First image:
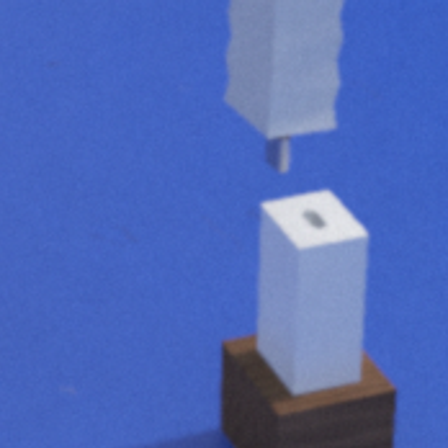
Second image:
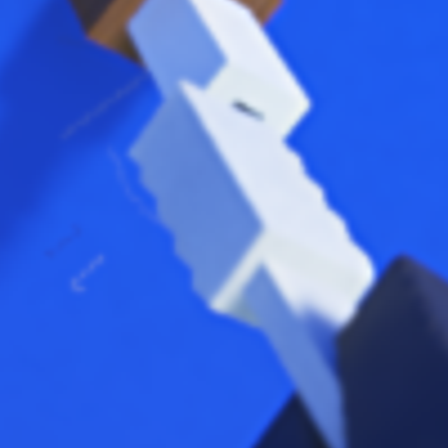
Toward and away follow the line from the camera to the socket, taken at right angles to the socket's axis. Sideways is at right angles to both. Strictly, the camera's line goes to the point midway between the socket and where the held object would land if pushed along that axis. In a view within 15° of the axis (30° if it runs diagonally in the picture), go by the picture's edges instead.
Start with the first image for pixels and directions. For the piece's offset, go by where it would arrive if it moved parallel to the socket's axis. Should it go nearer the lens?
Yes
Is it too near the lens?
No
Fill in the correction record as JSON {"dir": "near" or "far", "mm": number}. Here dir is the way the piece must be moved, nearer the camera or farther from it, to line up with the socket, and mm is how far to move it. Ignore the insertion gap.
{"dir": "near", "mm": 7.3}
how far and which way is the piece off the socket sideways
4.8 mm left
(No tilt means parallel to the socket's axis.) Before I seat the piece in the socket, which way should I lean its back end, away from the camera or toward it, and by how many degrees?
Toward the camera, by 5 degrees.
